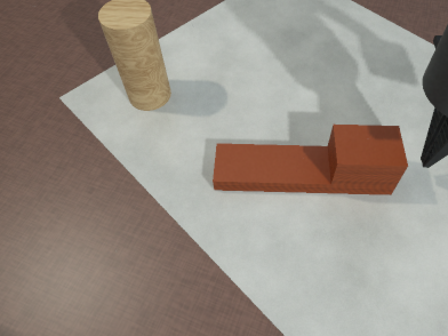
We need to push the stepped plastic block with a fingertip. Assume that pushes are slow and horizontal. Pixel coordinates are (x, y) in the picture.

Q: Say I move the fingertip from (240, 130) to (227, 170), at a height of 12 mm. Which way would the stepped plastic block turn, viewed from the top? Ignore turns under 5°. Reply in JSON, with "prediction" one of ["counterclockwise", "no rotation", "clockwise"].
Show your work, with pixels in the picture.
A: In the picture, it goes mostly down.
The center of mass is at (327, 163). Projected to the push's height, it's at (326, 167).
The push's line passes left of the center of mass.
Pushing down, left of the center of mass, turns it counterclockwise.
Answer: {"prediction": "counterclockwise"}
